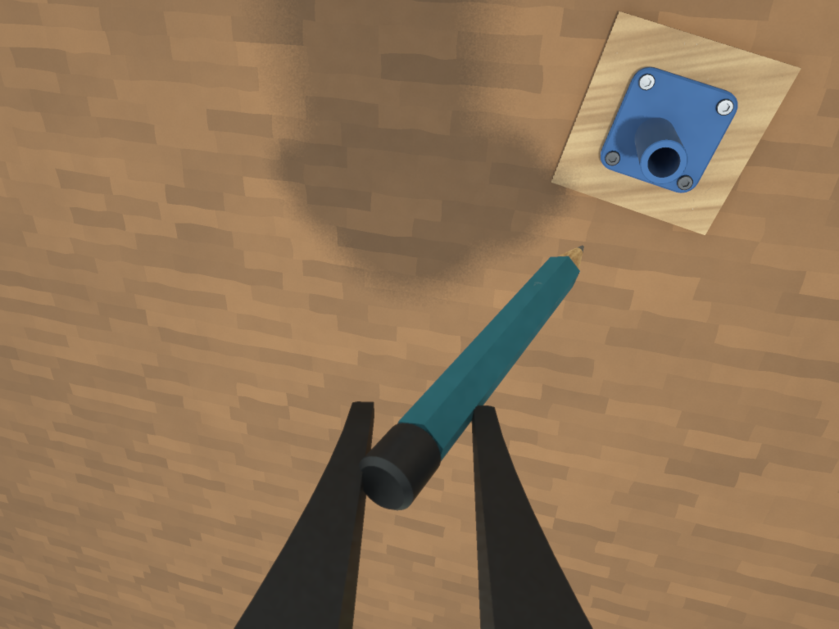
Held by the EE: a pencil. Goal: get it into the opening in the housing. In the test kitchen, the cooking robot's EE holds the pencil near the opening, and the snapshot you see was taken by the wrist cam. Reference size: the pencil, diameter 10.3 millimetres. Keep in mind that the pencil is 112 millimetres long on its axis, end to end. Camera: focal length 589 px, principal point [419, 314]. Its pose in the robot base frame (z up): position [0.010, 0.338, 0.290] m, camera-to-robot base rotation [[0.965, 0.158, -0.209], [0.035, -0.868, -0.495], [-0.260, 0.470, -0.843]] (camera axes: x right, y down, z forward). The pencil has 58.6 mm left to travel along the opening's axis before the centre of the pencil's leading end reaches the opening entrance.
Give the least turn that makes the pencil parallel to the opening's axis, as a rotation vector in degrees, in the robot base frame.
[0, 14, 0]
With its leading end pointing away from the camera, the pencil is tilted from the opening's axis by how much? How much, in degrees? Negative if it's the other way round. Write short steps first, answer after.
Leading end at [582, 247]
50 mm back along its center line: [523, 317]
If it were straight, that would be at [576, 328]
The difference has a component of 13.7 px towards the camera
At about 3.82 px/mm, that's 13.7 / 3.82 = 3.6 mm
Its rear end leans asin(3.6 / 50) = 4° that way, so its leading end points away from the camera
Answer: 4
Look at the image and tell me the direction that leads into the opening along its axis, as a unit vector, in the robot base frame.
[0.00, 0.00, -1.00]
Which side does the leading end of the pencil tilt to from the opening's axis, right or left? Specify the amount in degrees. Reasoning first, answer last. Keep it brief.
Leading end at [582, 247]
50 mm back along its center line: [523, 317]
If it were straight, that would be at [576, 328]
The difference has a component of 51.4 px left
At about 4.38 px/mm, that's 51.4 / 4.38 = 11.7 mm
Its rear end leans asin(11.7 / 50) = 14° that way, so its leading end points right
Answer: 14 degrees right
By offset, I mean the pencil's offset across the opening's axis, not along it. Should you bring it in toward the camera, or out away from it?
In toward the camera
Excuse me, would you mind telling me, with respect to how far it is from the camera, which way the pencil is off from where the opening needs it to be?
Too far from the camera
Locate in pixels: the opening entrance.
[663, 162]
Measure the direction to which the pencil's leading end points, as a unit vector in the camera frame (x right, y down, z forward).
[0.49, -0.42, 0.76]
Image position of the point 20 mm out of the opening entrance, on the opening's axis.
[669, 177]
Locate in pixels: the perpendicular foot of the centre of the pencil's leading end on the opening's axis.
[682, 215]
